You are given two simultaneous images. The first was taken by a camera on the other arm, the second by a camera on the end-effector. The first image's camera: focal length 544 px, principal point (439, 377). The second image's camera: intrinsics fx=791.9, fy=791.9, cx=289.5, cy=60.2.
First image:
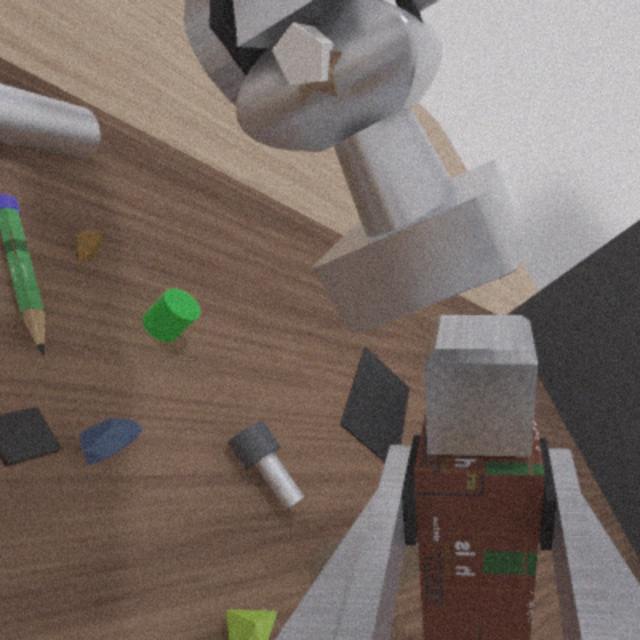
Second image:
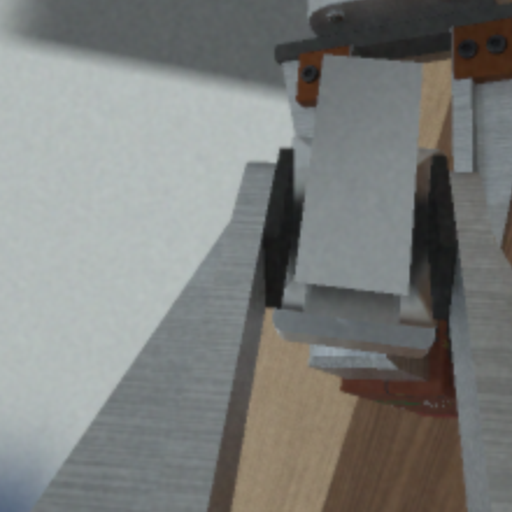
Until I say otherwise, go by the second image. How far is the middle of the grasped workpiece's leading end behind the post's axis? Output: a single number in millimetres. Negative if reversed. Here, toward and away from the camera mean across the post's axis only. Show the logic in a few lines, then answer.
The second image: leading end at (358, 273), post at (350, 315)
The first image: leading end at (440, 273), post at (480, 330)
Let g be the gap along the axis, d the offset away from the second image's camera, and s the offset downward in the second image
s ≈ -8.4 mm
In the second image it looks 1.8 mm out along the axis: 0.43 g + 0.9 d + 0.05 s = 1.8
In the first image it looks 10.0 mm out along the axis: 0.92 g - 0.18 d + 0.36 s = 10.0
Solving: g = 13.4 mm, d = -3.9 mm
Final answer: -3.9
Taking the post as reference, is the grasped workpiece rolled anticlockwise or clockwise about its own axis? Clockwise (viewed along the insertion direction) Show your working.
Across its leading end, its midline runs from (286, 264) to (432, 282)
Matched to the post, that would run from (285, 268) to (432, 278)
So it's rolled about 3° clockwise
Final answer: Clockwise
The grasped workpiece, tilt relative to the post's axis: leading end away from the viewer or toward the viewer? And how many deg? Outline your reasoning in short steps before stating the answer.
Leading end at (358, 273)
50 mm back along its center line: (361, 195)
If it were straight, that would be at (233, 198)
The difference has a component of 97.9 px toward the viewer
At about 5.59 px/mm, that's 97.9 / 5.59 = 17.5 mm
Its back end leans asin(17.5 / 50) = 20° that way, so its leading end points away from the viewer
Final answer: 20° away
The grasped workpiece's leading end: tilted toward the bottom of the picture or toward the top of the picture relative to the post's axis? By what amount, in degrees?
10° down
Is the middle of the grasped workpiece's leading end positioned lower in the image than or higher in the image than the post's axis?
Higher
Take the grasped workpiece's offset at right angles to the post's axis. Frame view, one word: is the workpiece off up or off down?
up
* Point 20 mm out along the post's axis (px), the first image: (482, 228)
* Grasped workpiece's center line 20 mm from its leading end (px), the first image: (389, 164)
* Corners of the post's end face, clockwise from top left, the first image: (441, 314), (521, 315), (526, 349), (435, 348)
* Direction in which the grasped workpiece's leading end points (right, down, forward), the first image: [0.41, 0.81, 0.41]
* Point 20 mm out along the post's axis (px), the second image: (310, 296)
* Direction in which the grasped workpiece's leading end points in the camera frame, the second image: [0.07, 0.47, 0.88]
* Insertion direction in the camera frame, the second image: [0.45, 0.44, 0.77]
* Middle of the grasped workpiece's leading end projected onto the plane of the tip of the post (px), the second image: (382, 287)
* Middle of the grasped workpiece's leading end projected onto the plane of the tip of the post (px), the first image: (442, 342)
